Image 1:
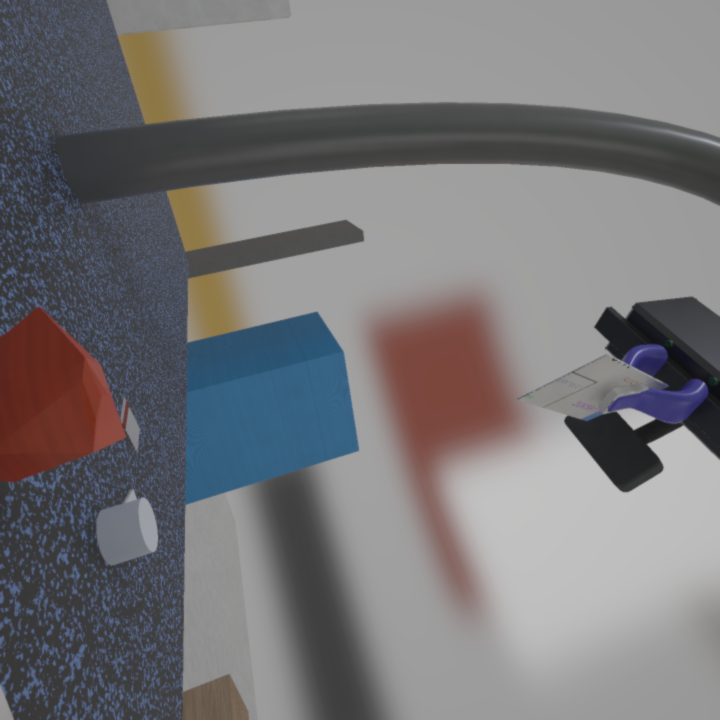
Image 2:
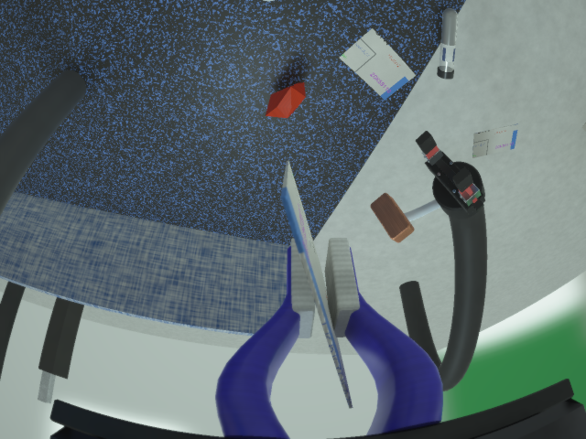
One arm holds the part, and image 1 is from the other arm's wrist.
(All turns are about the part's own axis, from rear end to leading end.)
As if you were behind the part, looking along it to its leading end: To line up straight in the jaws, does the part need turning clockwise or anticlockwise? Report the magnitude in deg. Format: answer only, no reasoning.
Clockwise, 17 degrees

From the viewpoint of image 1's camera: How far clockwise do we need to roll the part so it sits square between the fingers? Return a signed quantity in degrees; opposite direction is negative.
-17
